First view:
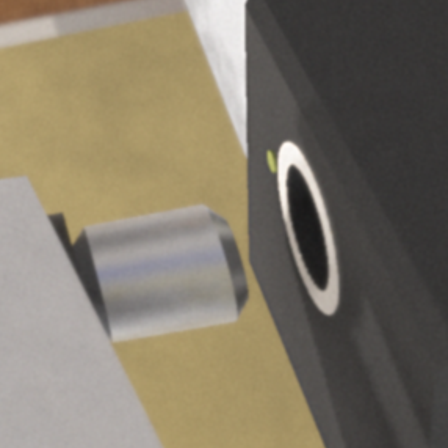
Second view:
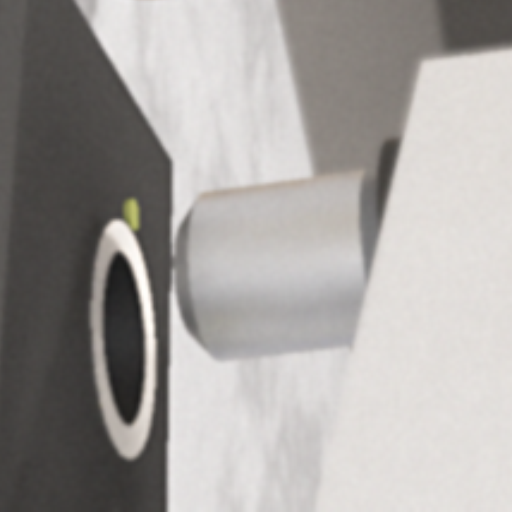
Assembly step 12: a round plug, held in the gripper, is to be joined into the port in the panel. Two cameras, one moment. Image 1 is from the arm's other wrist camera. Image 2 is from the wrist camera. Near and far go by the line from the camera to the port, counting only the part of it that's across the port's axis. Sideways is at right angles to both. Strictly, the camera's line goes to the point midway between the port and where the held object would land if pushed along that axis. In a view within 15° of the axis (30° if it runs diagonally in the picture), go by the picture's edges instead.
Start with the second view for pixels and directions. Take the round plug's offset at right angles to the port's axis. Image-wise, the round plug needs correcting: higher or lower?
Lower
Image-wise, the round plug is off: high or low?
High
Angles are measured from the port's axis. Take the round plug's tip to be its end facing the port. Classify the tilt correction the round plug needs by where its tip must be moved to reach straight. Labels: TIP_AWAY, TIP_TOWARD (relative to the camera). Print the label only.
TIP_TOWARD
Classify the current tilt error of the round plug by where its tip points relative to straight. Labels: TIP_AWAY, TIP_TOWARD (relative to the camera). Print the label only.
TIP_AWAY
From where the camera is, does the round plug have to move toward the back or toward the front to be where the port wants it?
back
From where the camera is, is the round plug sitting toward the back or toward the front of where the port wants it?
front
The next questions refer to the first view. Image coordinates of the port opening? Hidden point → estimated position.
[307, 226]
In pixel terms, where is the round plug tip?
[235, 258]
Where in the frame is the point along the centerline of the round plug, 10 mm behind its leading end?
[124, 278]
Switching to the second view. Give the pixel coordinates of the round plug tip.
[191, 278]
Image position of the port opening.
[124, 336]
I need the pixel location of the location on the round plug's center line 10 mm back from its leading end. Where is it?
[341, 258]
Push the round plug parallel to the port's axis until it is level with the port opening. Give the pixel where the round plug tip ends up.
[105, 288]
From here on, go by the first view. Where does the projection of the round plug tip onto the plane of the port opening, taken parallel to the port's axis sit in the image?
[300, 251]
